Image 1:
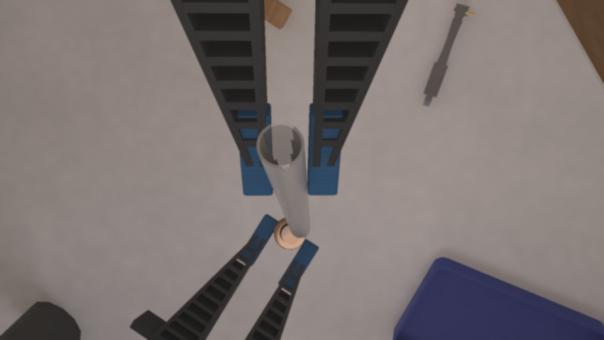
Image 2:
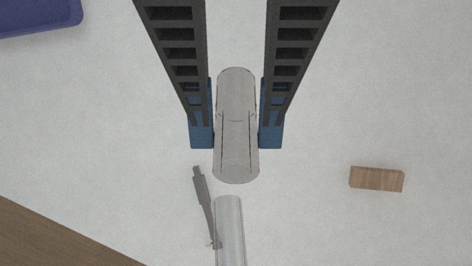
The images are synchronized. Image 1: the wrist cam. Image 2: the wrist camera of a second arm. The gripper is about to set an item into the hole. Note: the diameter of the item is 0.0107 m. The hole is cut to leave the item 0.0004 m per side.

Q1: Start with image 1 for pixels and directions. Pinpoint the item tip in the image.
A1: [300, 227]
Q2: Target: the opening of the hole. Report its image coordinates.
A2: [290, 232]
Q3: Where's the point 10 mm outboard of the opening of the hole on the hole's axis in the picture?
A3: [289, 232]
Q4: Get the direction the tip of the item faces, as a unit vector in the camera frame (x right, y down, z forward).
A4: [0.03, 0.24, 0.97]
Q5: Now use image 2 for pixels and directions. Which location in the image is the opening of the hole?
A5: [236, 172]
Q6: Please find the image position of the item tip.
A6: [227, 201]
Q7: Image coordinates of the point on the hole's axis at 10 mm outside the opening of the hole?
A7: [236, 196]
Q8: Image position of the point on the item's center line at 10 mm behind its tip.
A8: [228, 227]
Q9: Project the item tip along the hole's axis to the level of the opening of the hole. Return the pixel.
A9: [227, 179]
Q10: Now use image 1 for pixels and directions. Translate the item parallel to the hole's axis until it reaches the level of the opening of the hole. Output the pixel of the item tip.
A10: [300, 228]
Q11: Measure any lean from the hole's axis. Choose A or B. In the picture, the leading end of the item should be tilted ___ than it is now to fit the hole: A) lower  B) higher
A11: B
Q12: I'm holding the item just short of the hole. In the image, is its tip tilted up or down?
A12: Down
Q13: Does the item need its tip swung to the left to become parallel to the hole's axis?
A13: Yes
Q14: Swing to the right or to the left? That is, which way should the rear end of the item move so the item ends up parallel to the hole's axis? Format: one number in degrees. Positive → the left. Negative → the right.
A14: -2
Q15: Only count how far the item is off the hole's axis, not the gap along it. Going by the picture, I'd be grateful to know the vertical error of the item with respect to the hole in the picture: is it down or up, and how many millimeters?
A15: Up, 2.4 mm
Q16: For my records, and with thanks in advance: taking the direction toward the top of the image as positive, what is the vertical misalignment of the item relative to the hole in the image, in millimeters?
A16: +2.4 mm
